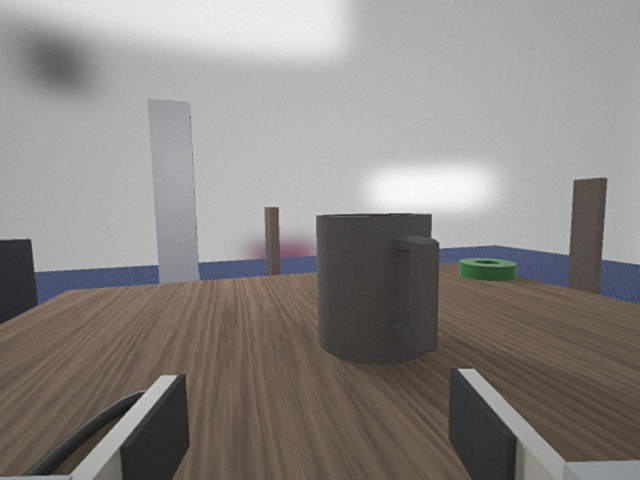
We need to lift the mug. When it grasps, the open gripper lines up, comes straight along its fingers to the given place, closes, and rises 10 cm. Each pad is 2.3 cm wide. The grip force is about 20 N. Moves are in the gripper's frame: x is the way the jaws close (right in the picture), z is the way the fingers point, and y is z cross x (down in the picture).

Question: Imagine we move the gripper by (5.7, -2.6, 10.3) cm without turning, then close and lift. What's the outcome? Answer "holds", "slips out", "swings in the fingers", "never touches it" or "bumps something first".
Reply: holds

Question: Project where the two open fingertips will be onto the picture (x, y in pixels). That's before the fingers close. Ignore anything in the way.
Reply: (346, 262) and (473, 260)

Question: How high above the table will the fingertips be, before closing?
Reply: 6.5 cm

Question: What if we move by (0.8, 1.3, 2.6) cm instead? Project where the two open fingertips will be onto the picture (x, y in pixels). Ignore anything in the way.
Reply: (238, 400) and (441, 395)

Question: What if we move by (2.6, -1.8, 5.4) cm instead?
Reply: (288, 298) and (456, 294)

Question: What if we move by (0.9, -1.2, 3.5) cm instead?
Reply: (244, 326) and (437, 322)
